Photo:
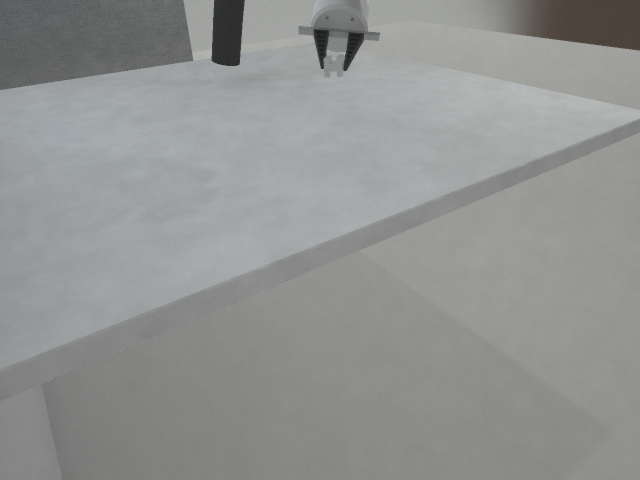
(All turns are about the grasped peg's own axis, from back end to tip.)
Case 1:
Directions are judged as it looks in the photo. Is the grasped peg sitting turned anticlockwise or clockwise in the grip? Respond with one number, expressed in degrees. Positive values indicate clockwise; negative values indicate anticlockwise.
-8
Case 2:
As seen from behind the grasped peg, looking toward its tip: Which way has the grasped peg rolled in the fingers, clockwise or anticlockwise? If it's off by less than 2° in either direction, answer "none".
Clockwise
